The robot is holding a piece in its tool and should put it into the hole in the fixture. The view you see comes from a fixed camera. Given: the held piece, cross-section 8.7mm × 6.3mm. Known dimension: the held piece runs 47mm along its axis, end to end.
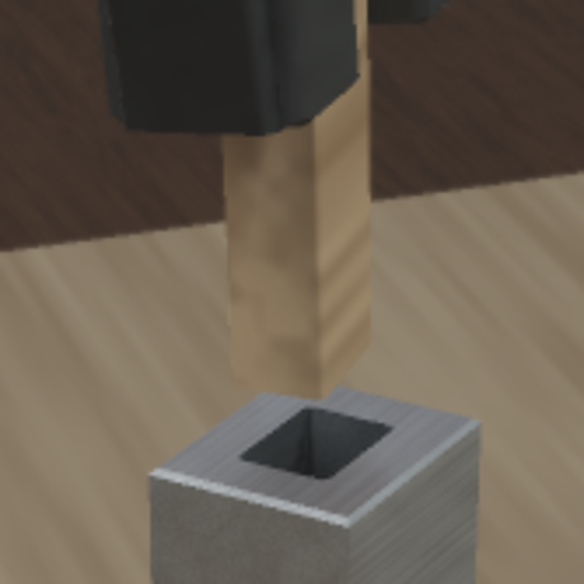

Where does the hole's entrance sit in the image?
(316, 442)

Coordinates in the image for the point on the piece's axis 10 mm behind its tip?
(298, 216)

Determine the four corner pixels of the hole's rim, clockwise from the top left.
(235, 458), (307, 405), (397, 427), (326, 481)

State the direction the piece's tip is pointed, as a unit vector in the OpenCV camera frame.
[0.07, 0.79, 0.61]

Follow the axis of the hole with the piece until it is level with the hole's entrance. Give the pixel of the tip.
(302, 434)

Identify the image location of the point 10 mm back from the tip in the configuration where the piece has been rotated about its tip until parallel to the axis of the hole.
(303, 213)

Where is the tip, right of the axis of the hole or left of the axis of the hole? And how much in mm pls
0.9 mm left

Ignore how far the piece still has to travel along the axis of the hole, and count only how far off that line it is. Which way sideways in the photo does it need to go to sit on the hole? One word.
right

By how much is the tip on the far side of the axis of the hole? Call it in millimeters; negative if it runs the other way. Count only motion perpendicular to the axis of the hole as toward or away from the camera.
1.3

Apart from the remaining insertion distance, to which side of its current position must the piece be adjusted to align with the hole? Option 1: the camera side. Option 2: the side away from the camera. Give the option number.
1

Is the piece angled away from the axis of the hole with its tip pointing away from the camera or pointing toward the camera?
Away

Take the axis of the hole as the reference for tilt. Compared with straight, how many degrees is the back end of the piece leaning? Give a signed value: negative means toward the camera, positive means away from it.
-3°

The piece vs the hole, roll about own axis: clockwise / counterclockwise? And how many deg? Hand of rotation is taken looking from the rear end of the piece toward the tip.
8° counterclockwise
